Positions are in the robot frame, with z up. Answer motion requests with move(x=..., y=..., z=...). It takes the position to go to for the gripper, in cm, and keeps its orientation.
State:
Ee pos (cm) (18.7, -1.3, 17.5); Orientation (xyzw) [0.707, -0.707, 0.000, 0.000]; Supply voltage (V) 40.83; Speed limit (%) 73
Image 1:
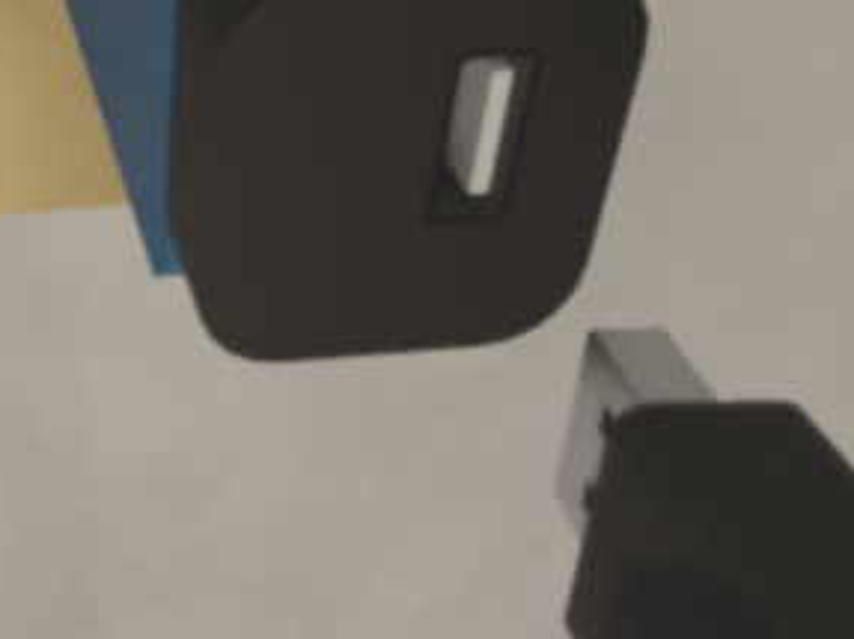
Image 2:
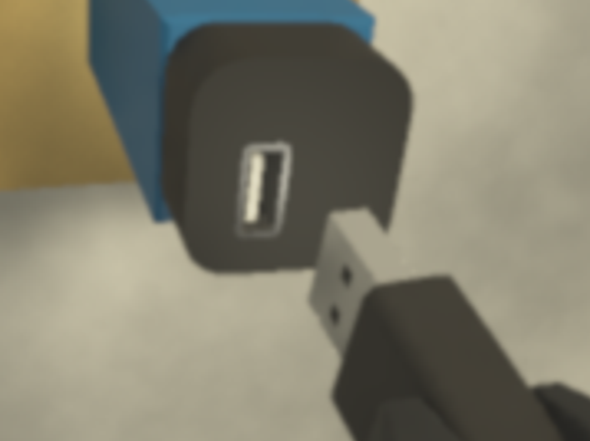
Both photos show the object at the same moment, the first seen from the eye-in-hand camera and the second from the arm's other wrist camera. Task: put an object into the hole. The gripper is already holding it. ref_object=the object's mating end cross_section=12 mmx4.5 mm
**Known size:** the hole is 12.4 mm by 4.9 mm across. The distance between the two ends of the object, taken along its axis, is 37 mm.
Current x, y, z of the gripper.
(18.7, -1.3, 17.5)

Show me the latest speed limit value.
73%

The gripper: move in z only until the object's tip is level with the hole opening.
move(x=18.7, y=-1.3, z=15.0)
